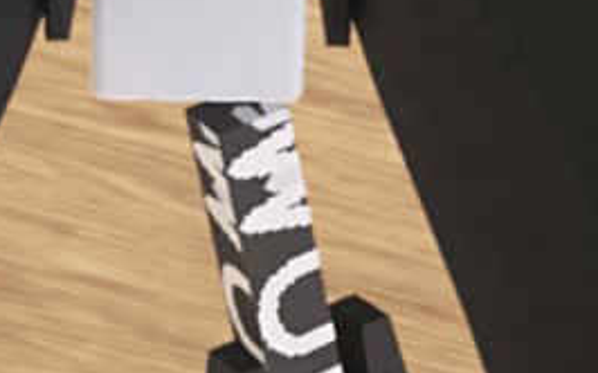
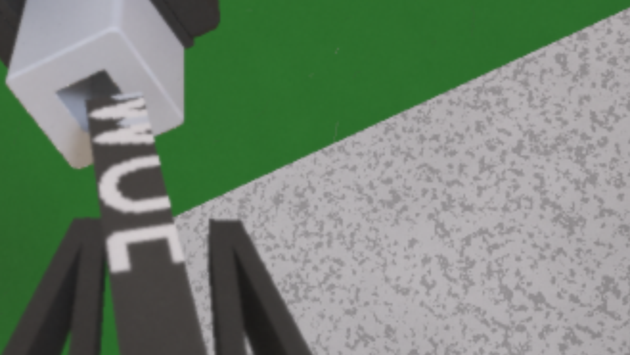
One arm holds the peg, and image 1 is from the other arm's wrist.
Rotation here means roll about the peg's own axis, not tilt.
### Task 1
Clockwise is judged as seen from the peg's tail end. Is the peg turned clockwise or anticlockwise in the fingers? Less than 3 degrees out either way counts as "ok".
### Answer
Anticlockwise
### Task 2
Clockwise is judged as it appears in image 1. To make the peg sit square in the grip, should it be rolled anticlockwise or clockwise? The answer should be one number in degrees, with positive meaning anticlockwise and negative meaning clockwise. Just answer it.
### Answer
+6
